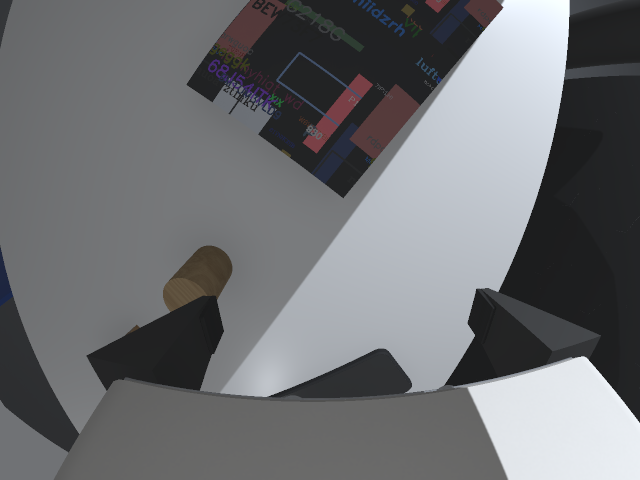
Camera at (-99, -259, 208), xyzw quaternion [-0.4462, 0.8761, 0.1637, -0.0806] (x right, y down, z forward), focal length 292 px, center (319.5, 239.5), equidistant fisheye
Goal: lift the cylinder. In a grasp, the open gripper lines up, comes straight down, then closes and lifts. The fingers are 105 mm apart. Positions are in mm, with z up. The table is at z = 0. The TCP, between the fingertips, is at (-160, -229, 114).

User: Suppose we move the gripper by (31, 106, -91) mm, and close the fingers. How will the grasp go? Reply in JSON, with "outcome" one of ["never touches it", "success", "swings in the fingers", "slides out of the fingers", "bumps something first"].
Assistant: {"outcome": "success"}
